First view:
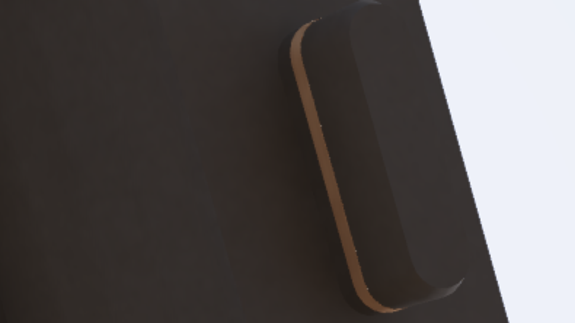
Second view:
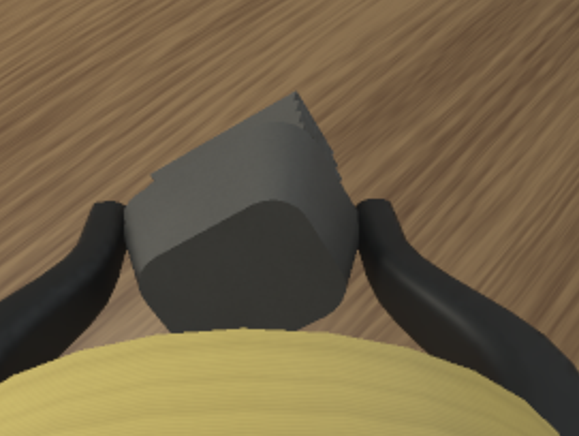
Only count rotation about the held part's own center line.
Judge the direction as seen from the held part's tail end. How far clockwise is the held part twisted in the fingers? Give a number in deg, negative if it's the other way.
-30.8
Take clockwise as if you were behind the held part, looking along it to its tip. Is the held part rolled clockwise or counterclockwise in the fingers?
counterclockwise
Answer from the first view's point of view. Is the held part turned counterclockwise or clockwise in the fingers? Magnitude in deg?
clockwise, 30.8 deg
